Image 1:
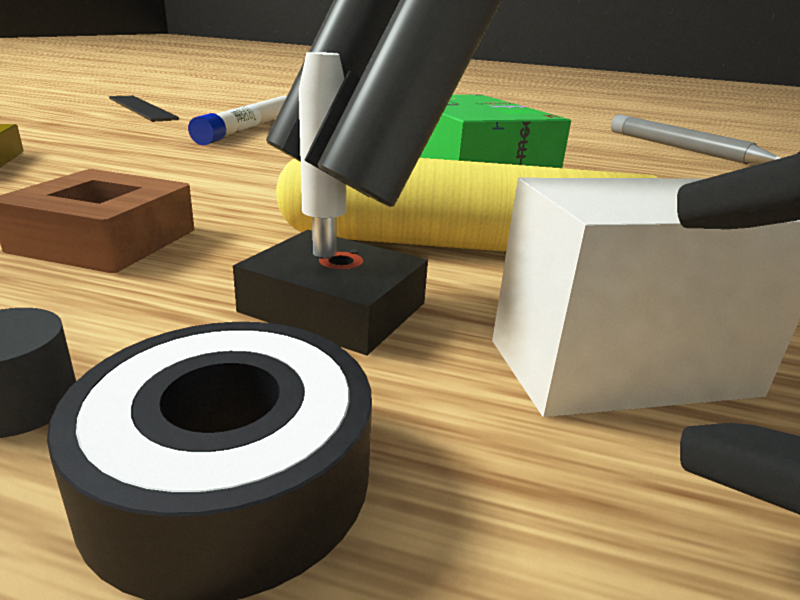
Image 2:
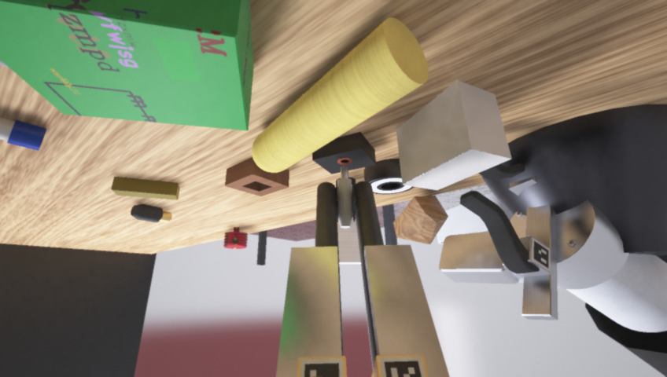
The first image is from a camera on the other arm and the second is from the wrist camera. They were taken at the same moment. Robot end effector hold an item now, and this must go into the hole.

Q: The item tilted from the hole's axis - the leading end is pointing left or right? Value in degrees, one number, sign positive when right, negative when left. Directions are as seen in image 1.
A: 0

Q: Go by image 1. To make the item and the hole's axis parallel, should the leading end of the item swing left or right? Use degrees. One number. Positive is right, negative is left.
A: 0

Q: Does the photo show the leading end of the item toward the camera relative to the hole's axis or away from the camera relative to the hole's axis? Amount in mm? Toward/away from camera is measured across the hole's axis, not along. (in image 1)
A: Toward, 2.0 mm

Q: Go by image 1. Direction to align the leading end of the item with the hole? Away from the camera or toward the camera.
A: Away

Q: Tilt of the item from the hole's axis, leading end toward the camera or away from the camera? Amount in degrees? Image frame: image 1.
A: Toward, 1°

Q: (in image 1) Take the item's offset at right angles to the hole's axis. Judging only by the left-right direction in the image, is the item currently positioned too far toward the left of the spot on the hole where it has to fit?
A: Yes
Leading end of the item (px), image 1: [324, 256]
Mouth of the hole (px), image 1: [341, 260]
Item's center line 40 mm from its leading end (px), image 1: [323, 73]
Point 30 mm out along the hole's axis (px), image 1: [342, 132]
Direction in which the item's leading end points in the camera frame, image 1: [-0.05, 0.90, 0.44]
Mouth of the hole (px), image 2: [344, 161]
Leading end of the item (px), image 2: [344, 166]
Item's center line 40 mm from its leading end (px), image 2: [345, 221]
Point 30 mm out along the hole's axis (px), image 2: [346, 202]
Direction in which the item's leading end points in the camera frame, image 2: [0.00, -0.94, 0.34]
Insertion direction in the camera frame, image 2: [-0.02, -0.94, 0.33]
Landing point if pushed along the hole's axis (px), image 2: [344, 163]
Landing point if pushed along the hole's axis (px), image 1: [324, 263]

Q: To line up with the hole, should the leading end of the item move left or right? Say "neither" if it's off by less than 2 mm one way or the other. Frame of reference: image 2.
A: neither
